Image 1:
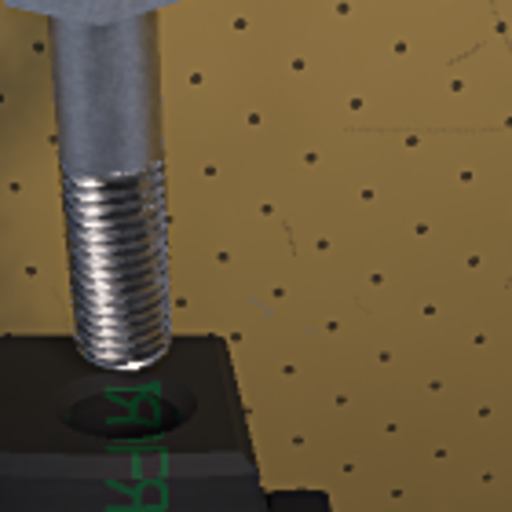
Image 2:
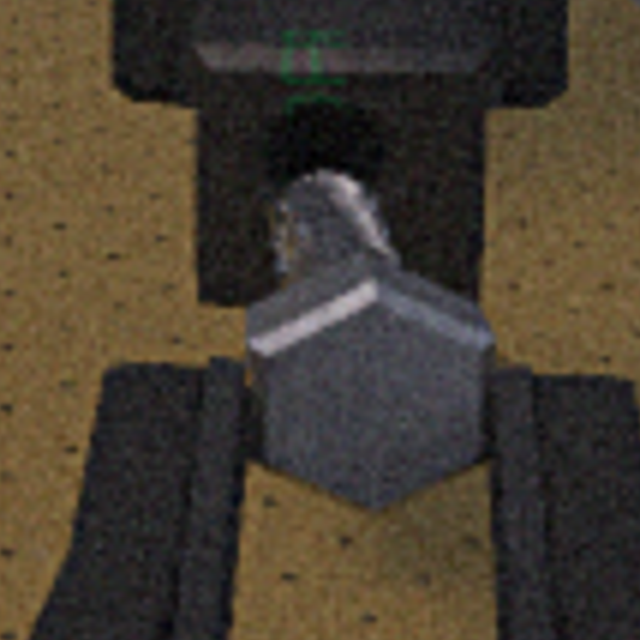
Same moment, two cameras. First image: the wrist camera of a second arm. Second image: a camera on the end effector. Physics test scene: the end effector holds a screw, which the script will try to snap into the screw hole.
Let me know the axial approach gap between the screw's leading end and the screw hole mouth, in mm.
7 mm
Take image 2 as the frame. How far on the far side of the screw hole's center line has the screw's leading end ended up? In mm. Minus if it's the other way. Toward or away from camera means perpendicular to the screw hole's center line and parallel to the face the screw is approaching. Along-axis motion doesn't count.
2
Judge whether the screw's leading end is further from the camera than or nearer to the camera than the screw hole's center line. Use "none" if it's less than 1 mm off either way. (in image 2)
further
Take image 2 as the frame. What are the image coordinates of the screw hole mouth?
(325, 165)
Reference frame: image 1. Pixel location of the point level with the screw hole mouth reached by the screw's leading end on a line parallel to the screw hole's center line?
(123, 393)
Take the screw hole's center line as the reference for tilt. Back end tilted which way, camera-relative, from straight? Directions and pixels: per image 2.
Toward the camera.
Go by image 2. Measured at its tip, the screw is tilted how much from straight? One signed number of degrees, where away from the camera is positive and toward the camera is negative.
+16°
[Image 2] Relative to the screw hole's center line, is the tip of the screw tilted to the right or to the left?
left
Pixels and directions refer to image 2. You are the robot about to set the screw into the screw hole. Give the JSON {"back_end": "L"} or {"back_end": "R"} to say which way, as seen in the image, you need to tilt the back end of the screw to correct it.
{"back_end": "L"}
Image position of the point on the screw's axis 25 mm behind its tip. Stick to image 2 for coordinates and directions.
(344, 295)
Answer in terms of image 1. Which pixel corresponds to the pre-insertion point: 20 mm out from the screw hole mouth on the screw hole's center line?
(124, 235)
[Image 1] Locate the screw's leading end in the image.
(124, 341)
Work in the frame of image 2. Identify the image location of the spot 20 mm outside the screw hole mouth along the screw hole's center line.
(326, 273)
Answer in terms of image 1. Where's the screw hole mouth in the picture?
(123, 403)
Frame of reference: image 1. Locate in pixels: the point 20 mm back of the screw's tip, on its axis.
(114, 193)
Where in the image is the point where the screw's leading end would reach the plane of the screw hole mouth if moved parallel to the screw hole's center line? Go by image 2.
(324, 185)
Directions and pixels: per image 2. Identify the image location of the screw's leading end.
(325, 219)
